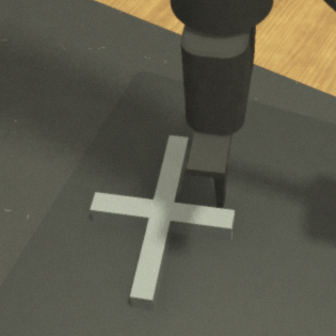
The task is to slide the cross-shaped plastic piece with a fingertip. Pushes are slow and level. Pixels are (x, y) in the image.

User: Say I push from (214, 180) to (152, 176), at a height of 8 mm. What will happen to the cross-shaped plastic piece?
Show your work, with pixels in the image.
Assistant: In the image, it goes mostly left.
The center of mass is at (162, 216).
The push's line passes above the center of mass.
Pushing left, above the center of mass, turns it counterclockwise.
Answer: It slides, and turns counterclockwise by about 20° (seen from above).
